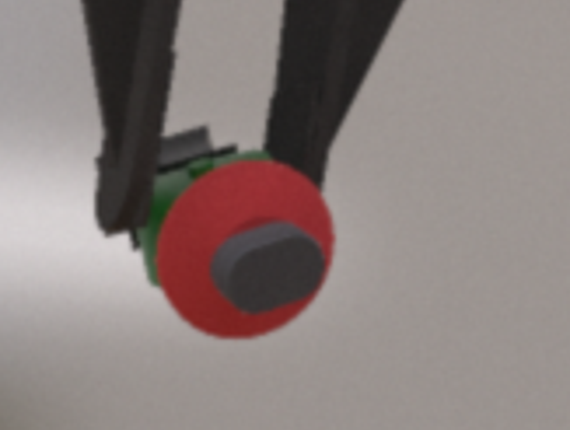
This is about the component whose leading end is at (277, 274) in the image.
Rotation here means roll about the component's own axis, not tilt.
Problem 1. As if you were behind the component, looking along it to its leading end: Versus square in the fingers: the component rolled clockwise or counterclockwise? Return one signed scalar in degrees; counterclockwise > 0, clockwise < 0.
-26
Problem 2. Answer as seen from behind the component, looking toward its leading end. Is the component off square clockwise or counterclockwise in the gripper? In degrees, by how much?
26° clockwise
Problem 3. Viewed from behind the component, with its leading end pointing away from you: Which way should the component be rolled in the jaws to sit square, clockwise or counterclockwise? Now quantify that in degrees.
26° counterclockwise
